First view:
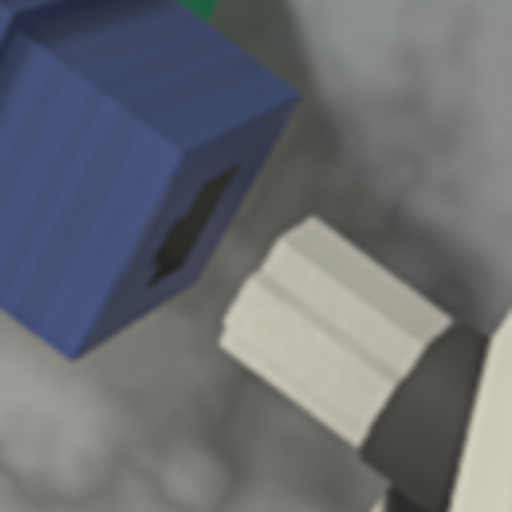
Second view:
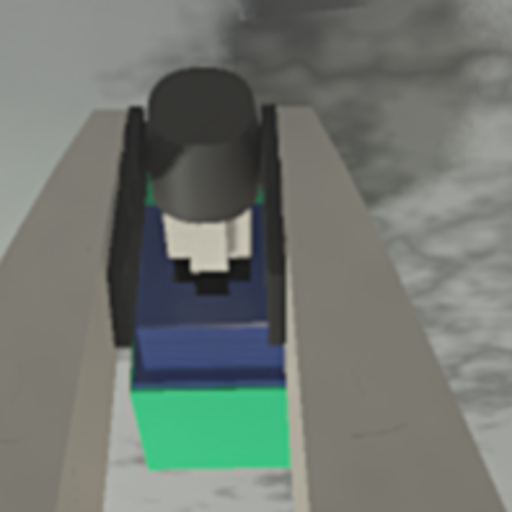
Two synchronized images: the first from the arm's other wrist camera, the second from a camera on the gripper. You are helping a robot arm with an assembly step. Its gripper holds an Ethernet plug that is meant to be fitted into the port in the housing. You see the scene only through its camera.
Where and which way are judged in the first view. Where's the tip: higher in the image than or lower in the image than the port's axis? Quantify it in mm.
Higher, 0.1 mm

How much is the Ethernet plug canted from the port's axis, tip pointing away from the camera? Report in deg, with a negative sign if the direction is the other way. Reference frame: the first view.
0

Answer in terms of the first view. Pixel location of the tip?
(264,279)

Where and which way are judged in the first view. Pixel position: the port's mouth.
(192,226)

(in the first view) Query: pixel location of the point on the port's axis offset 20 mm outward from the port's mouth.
(382,367)

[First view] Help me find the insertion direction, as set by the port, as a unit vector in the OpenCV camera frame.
[-0.80, -0.60, 0.00]

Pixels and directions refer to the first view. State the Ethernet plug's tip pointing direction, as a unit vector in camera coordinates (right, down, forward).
[-0.80, -0.60, 0.00]

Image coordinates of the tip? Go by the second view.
(209,238)

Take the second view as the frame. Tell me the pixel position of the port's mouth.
(211,262)

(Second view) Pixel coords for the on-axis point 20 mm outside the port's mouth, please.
(207,193)

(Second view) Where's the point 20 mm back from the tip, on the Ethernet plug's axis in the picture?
(204,163)

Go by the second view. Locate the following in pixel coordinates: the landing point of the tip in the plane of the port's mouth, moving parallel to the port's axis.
(211,262)

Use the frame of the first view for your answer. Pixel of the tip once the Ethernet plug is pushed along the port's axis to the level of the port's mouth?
(193,225)

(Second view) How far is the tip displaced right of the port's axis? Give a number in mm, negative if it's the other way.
-0.1
